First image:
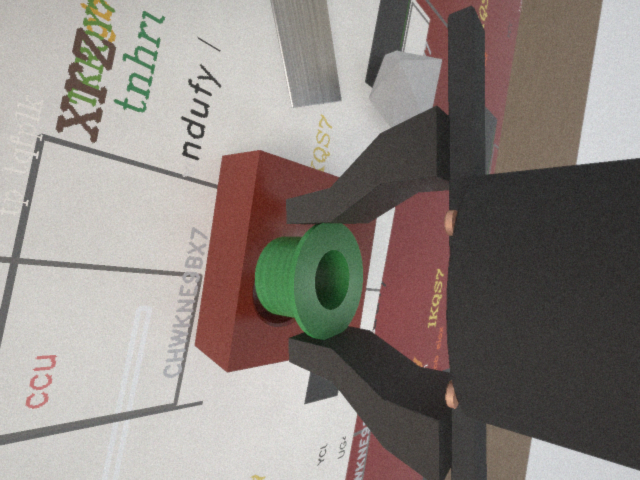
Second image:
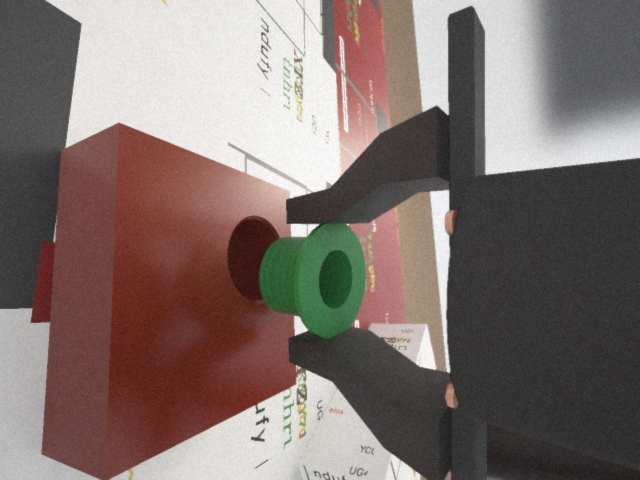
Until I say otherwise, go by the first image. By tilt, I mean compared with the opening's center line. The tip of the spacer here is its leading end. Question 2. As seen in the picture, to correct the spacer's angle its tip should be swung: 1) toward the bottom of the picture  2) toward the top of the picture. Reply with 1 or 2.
2
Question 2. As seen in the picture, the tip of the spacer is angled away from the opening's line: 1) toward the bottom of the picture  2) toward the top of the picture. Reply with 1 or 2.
1
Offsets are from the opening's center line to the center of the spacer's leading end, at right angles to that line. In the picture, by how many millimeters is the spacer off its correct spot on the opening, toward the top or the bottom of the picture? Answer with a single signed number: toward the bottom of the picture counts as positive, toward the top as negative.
-4 mm
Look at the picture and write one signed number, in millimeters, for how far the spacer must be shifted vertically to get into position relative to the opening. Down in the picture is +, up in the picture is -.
+4 mm
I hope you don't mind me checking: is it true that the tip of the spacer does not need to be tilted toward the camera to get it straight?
Yes
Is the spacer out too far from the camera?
No
